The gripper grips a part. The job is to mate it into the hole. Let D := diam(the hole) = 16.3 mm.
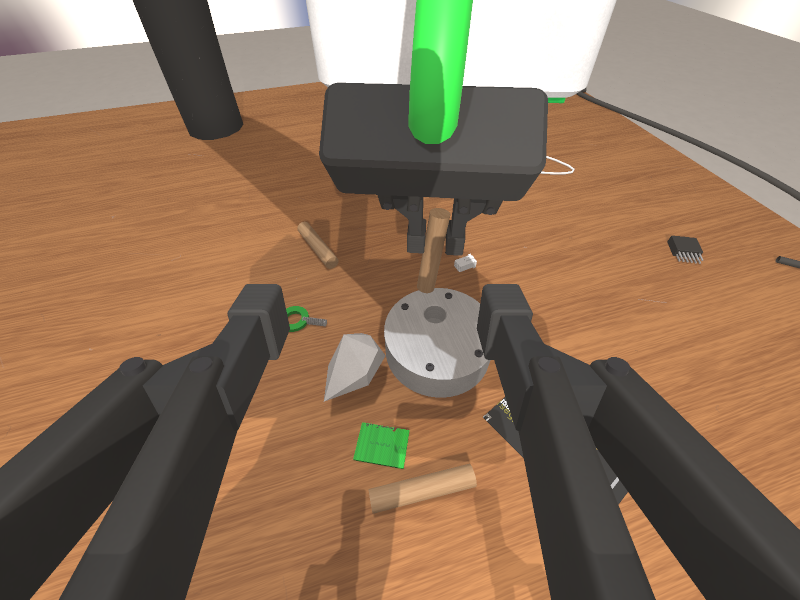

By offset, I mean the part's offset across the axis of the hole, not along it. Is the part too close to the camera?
No.

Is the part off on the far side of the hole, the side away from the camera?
Yes

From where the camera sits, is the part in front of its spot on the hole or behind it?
behind

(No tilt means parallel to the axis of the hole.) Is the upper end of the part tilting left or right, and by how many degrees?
Right, 5 degrees

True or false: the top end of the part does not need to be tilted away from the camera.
True

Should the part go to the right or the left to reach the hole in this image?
The right

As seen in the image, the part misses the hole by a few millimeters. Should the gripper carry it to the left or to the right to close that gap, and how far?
To the right, 8.6 mm
